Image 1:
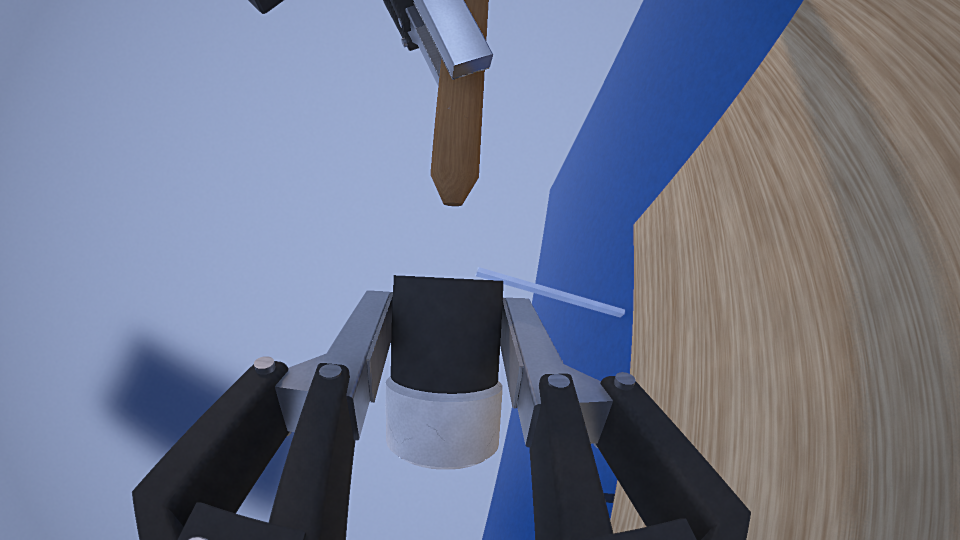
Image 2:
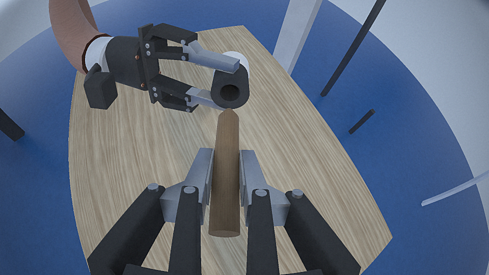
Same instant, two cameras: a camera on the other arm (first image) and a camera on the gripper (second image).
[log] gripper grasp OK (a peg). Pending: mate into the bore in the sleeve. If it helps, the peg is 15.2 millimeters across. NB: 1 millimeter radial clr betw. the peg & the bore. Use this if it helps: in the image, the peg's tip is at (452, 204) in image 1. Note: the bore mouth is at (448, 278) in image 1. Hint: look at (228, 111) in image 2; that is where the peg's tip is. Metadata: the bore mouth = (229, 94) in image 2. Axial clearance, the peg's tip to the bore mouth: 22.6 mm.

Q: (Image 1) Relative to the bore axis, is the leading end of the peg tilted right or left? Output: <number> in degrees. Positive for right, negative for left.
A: 0.0
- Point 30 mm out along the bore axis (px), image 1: (454, 181)
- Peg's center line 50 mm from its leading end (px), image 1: (462, 65)
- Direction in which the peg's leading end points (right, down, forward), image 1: [-0.05, 1.00, -0.02]
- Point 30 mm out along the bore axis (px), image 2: (228, 117)
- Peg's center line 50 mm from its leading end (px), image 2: (226, 166)
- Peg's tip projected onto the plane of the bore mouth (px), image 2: (229, 94)
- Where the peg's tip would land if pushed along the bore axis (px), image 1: (448, 278)
